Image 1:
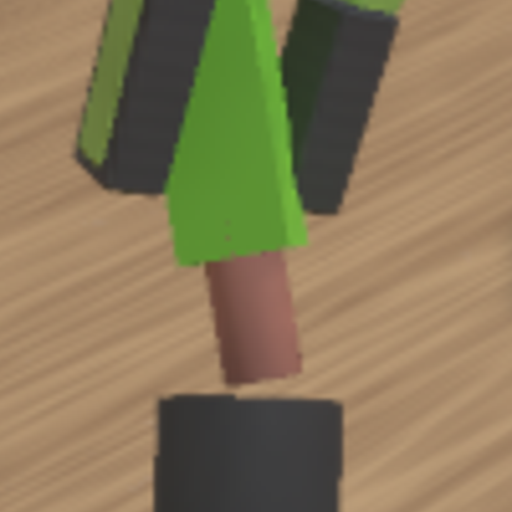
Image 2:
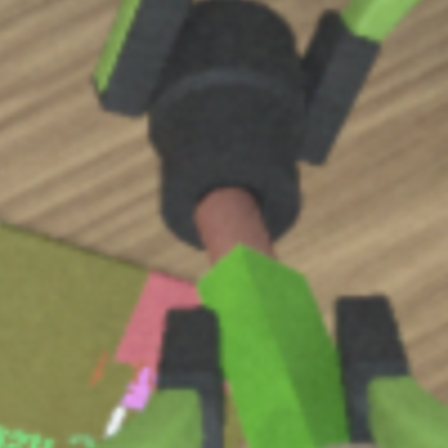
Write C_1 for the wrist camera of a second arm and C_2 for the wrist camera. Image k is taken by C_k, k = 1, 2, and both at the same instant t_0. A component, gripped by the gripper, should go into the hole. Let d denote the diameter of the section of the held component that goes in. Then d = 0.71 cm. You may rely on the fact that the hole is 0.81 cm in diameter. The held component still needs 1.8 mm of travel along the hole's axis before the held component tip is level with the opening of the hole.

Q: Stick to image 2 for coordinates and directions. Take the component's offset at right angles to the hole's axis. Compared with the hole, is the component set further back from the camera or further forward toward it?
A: Further forward
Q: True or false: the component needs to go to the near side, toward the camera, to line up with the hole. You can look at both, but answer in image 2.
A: False
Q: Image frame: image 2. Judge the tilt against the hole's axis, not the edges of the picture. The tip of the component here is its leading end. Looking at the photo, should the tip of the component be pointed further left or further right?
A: It should be pointed further right.
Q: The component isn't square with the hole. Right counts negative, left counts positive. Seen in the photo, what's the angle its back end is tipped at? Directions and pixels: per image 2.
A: -13°
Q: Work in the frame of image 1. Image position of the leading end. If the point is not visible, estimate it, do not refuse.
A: (263, 379)
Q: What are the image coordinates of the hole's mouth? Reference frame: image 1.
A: (249, 400)
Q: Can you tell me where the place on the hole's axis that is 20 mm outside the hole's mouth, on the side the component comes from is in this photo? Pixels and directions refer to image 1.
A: (256, 179)
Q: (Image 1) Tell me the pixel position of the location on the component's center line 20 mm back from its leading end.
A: (227, 157)
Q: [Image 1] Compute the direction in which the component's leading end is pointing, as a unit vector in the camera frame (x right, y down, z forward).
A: [0.17, 0.98, 0.06]
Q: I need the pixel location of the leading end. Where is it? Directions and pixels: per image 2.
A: (224, 210)
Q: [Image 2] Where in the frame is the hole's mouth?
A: (230, 206)
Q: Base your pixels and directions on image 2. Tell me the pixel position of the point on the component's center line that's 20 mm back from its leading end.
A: (273, 340)
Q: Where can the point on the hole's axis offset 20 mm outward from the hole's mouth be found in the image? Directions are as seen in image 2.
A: (236, 341)
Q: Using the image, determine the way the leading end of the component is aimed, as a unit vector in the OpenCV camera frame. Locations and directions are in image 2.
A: [-0.19, -0.66, 0.72]
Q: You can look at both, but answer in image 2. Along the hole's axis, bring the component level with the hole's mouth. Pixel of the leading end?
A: (224, 198)
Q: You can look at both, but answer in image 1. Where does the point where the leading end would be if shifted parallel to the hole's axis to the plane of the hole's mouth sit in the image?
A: (263, 400)
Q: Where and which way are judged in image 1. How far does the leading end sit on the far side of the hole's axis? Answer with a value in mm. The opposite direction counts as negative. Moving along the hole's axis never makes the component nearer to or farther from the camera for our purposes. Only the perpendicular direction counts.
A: -0.9
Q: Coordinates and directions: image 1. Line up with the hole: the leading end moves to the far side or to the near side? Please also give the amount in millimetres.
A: 0.9 mm to the far side
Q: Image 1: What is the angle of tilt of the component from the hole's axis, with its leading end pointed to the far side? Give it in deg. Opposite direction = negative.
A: 7
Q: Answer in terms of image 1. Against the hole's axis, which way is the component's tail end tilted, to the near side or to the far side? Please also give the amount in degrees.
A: 7 deg to the near side
